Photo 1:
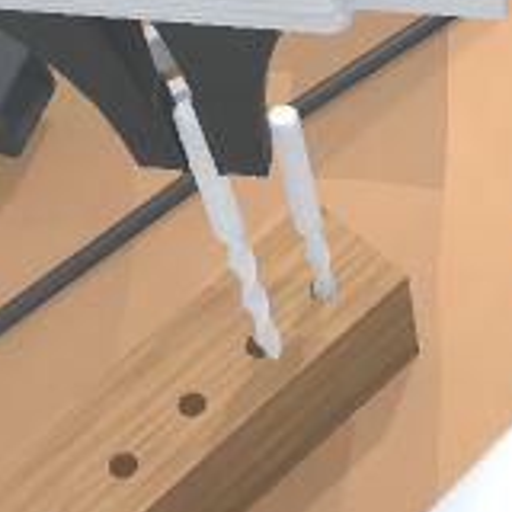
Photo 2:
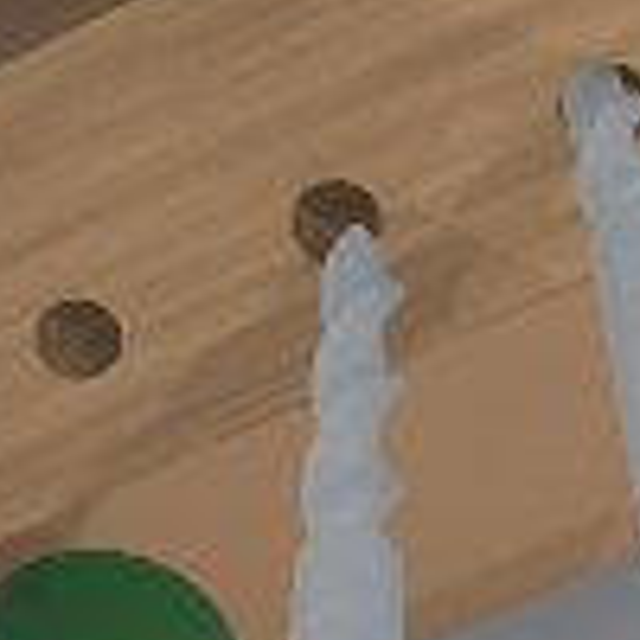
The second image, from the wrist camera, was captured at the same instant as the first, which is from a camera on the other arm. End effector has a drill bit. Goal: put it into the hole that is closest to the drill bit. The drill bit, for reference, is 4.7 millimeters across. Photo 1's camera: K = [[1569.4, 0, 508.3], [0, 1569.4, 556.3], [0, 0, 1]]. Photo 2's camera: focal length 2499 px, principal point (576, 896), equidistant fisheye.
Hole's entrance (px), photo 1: (259, 345)
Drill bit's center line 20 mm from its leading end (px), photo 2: (356, 410)
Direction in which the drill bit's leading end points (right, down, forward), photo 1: [0.04, 0.40, 0.92]
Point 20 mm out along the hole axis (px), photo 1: (239, 285)
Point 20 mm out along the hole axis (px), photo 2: (328, 372)
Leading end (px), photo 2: (364, 261)
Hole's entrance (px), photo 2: (335, 222)

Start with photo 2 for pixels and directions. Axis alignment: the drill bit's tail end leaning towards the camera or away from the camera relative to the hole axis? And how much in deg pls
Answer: 0.9 degrees towards

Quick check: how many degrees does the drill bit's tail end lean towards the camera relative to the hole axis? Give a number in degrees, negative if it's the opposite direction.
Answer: 0.9
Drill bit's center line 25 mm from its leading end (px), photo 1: (243, 272)
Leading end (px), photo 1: (270, 350)
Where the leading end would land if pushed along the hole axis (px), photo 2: (364, 256)

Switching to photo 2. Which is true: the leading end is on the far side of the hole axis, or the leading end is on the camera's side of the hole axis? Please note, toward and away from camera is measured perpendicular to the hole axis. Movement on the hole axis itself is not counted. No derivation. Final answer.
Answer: Far side

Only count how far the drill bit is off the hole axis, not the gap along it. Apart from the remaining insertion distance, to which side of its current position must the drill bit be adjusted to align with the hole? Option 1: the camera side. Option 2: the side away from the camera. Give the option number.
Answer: 1
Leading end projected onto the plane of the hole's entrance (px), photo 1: (271, 352)

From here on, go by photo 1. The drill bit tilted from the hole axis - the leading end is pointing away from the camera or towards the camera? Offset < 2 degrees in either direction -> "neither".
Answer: neither
